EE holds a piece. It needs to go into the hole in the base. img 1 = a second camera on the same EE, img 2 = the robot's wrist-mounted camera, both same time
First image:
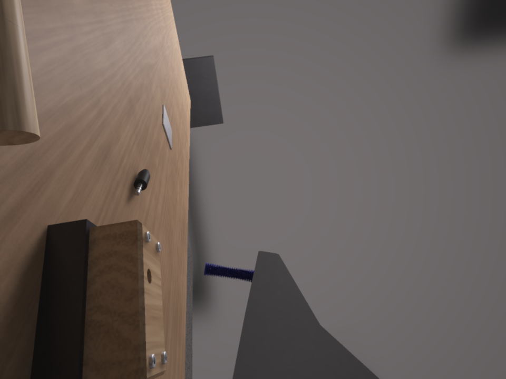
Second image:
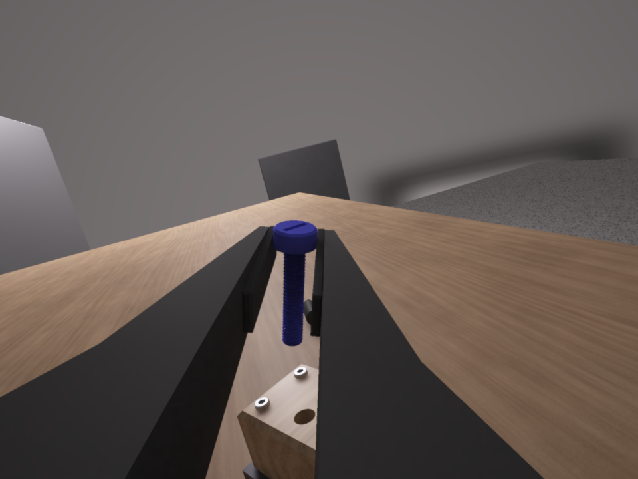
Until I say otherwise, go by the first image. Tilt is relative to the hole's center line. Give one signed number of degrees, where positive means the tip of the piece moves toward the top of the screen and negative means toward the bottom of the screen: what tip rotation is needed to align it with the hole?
-19
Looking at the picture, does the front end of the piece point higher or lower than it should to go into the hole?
higher
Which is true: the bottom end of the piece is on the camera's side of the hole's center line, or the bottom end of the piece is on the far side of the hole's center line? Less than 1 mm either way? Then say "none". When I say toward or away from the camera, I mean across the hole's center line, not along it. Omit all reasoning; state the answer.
Far side
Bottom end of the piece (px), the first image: [205, 268]
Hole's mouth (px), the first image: [149, 276]
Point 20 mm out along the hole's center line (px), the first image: [203, 266]
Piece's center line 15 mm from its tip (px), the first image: [243, 274]
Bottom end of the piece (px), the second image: [292, 340]
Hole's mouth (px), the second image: [304, 416]
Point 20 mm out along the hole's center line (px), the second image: [283, 346]
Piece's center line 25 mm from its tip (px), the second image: [294, 245]
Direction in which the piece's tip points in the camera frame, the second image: [-0.05, 0.93, 0.37]
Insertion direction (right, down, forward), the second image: [0.24, 0.95, 0.22]
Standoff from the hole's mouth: 20.2 mm
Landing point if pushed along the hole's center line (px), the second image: [312, 410]
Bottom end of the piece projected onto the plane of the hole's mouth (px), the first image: [151, 278]
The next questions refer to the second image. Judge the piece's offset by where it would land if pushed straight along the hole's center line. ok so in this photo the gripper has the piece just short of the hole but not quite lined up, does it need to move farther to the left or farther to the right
farther to the left
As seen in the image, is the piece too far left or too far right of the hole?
Too far right
